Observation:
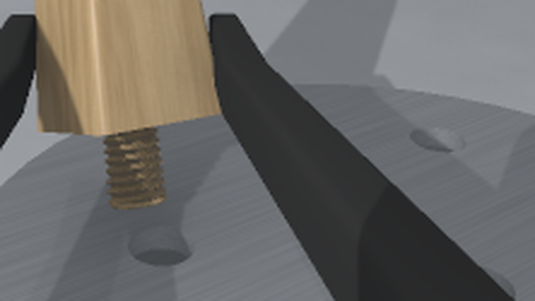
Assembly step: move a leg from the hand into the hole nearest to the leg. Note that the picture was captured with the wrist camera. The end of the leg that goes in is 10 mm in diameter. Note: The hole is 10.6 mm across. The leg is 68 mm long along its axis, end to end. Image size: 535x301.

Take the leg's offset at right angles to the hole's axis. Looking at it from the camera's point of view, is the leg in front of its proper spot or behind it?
behind
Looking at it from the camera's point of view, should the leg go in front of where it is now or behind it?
front
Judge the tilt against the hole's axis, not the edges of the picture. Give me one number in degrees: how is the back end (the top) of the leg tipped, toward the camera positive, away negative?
-20°
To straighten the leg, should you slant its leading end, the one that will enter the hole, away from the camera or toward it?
away
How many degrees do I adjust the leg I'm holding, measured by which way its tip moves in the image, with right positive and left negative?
-7°
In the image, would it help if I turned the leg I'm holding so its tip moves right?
No
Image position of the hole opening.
[161, 245]
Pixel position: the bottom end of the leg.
[138, 202]
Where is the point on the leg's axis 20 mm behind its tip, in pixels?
[124, 79]
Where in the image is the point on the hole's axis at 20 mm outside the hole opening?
[161, 126]
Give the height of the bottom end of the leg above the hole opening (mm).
4 mm
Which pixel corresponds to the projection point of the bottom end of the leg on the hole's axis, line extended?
[161, 225]
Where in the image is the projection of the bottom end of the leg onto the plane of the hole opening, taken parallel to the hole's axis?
[138, 222]
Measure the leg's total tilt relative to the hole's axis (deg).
21°
